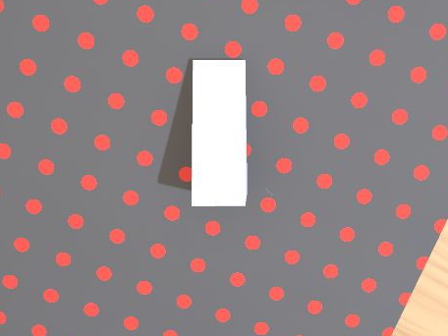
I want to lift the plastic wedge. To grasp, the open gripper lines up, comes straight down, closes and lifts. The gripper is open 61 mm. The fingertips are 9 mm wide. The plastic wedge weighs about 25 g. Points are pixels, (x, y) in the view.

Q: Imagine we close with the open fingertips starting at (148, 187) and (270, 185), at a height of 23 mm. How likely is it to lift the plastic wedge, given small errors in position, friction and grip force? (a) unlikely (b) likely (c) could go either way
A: c
